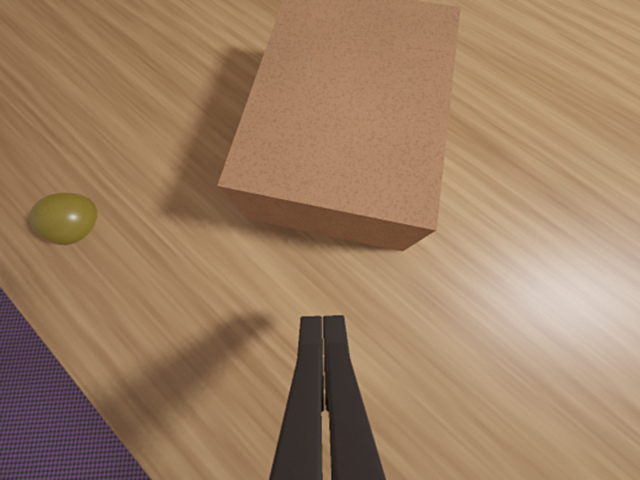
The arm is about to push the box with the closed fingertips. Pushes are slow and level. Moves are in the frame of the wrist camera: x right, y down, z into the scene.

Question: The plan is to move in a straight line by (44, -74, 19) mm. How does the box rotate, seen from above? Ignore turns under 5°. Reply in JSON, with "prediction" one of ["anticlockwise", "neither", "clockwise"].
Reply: {"prediction": "anticlockwise"}

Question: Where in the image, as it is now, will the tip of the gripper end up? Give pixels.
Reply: (411, 156)

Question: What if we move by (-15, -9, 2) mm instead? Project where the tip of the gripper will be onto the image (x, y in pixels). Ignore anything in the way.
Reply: (286, 299)

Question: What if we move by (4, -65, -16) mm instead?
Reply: (333, 147)
